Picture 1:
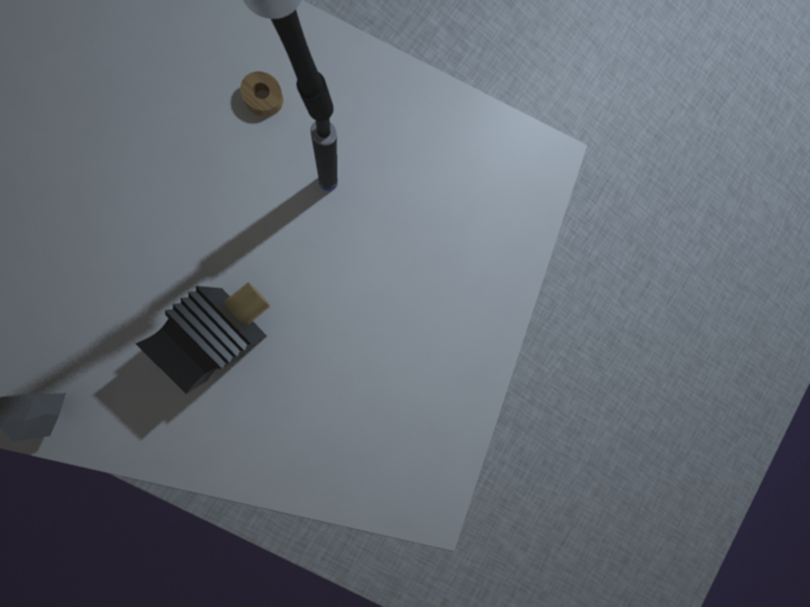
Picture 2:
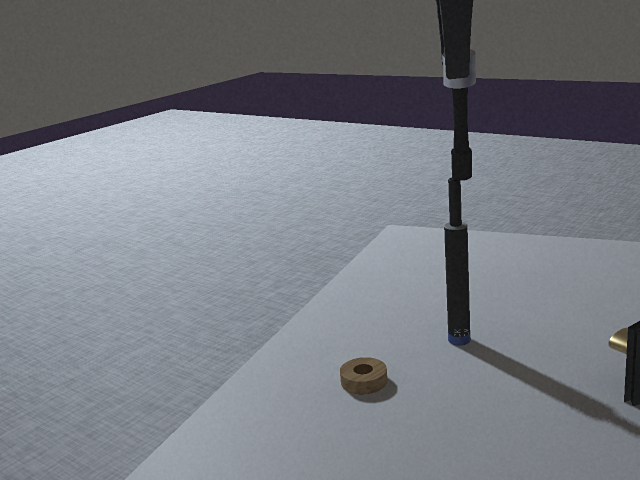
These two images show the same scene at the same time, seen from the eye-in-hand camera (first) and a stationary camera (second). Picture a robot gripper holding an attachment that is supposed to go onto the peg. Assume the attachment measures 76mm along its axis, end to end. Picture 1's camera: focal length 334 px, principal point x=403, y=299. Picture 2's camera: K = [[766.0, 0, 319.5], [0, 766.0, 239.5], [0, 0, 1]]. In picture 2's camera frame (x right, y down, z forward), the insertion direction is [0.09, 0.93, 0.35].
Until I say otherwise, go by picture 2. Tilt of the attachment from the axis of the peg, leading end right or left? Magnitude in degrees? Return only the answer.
0 deg

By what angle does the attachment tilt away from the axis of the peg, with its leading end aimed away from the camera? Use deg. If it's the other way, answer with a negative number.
10

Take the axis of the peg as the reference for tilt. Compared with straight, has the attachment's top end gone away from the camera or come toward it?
Toward
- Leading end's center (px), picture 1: x=320, y=108
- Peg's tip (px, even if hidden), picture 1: x=320, y=99
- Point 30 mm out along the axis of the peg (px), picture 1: x=316, y=52
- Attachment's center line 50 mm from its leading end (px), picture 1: x=283, y=14
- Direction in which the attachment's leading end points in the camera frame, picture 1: [-0.02, 0.01, 1.00]
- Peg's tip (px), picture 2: x=454, y=178
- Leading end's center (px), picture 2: x=462, y=176
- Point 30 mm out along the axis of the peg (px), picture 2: x=452, y=130
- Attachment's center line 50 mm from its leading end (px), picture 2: x=460, y=98
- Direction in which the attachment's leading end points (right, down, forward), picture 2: [0.12, 0.86, 0.50]
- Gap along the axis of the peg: 1.1 mm
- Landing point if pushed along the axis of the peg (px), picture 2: x=462, y=178
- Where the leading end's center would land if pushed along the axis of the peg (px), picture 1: x=320, y=110
